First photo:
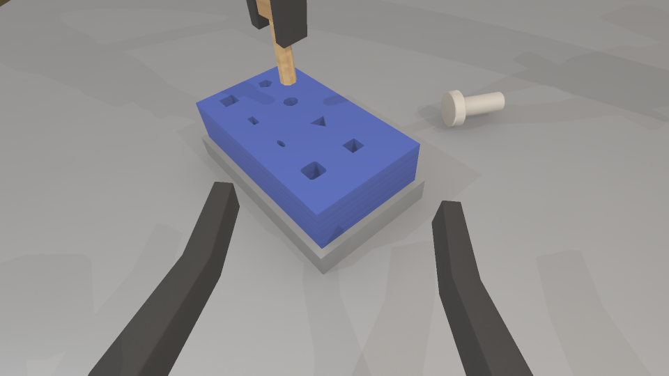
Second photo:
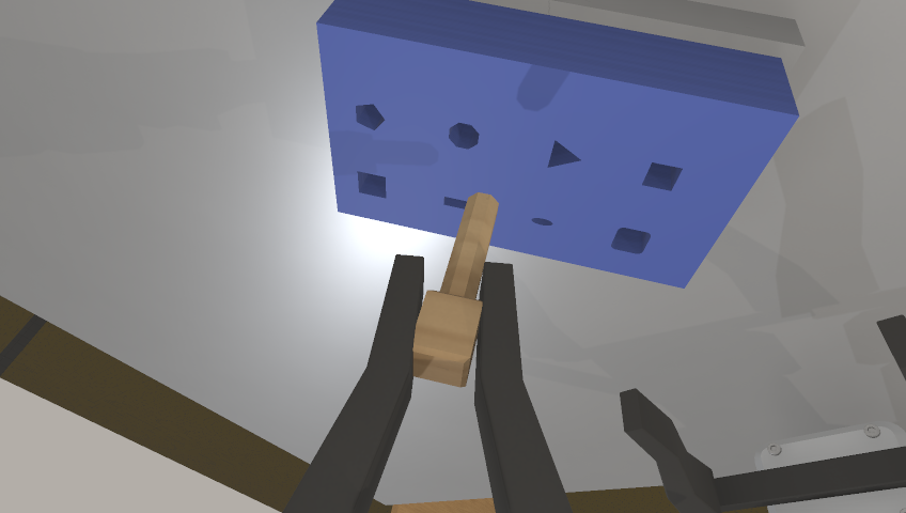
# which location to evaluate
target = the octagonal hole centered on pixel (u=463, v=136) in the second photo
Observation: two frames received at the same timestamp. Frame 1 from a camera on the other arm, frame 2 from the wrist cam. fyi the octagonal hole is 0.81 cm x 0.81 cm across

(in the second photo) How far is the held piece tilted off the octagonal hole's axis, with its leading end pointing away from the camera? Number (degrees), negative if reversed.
0

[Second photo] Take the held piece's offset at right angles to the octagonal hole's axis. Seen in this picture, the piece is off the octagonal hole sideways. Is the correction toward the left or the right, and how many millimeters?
Toward the left, 10.1 mm

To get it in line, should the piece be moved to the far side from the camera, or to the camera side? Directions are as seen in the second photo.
To the camera side, 3.5 mm.

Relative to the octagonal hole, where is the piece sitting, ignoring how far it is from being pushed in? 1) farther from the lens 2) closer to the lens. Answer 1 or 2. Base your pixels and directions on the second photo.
1
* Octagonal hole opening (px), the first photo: [290, 101]
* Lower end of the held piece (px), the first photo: [288, 81]
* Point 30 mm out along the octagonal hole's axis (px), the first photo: [282, 51]
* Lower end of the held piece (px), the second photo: [483, 204]
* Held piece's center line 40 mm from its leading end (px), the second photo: [447, 335]
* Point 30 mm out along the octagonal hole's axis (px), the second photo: [437, 212]
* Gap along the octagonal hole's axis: 19.2 mm
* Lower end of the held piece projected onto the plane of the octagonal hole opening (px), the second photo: [496, 157]
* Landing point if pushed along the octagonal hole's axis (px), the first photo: [293, 112]
